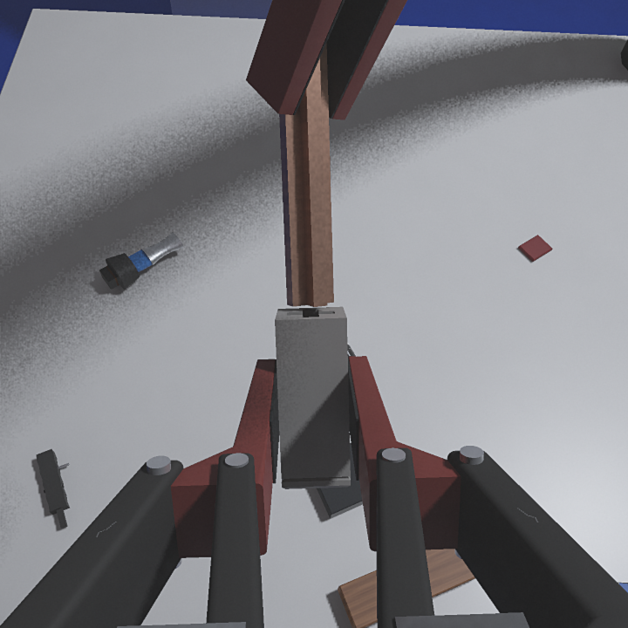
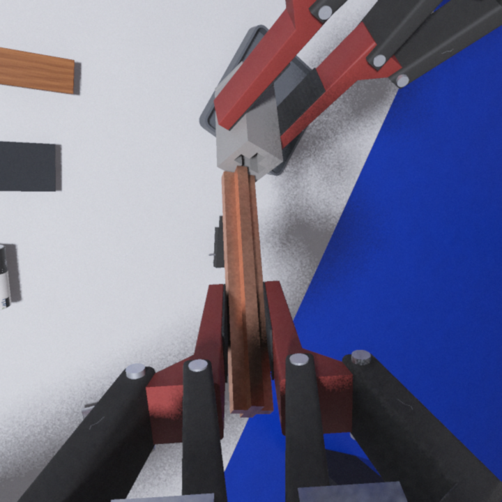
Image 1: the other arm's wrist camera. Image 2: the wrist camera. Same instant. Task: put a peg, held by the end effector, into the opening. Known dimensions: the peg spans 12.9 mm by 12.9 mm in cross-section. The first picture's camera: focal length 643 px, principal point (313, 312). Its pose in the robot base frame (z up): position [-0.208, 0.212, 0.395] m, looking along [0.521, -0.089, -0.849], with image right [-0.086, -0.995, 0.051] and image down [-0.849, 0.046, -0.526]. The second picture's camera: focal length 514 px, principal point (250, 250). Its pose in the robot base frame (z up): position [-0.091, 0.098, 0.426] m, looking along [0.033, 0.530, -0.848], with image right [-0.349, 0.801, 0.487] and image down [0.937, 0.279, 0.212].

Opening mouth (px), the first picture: (310, 313)
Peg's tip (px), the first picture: (310, 303)
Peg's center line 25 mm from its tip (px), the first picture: (307, 214)
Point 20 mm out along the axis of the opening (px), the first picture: (308, 239)
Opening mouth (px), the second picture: (249, 164)
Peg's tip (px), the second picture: (237, 176)
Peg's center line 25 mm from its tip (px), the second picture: (240, 227)
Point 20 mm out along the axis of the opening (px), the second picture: (252, 204)
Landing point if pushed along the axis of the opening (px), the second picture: (237, 173)
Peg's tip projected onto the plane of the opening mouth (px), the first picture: (310, 308)
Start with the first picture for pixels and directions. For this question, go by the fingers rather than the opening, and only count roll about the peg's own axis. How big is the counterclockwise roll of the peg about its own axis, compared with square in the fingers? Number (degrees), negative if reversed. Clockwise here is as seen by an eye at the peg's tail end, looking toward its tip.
-17
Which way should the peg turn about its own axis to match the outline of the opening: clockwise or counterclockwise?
Clockwise
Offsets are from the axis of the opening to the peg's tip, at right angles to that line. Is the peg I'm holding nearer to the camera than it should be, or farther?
It's farther than it should be.
